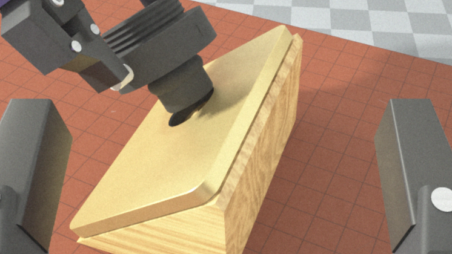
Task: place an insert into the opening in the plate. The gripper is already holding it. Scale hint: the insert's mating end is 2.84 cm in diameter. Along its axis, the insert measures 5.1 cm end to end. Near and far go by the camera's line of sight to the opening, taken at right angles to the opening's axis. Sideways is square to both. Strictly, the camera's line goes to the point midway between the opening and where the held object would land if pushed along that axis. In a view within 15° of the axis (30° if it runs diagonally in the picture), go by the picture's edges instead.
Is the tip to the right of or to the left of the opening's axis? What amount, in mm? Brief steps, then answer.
Tip at (190, 98), opening at (190, 106)
Gap along the axis ≈ 2.4 mm
Pushed straight in, it lands at (193, 102)
Its miss has a component of 4.8 px to the right
Scale that way ≈ 1.9 px/mm
Offset = 4.8 / 1.9 = 2.5 mm
Final answer: Right, 2.5 mm
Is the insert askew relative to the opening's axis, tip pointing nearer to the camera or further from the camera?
Nearer
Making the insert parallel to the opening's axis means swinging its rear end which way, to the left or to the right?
Left
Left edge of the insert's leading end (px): (169, 112)
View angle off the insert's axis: 78°
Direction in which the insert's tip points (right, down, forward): [0.49, 0.81, 0.33]
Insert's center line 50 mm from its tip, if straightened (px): (125, 24)
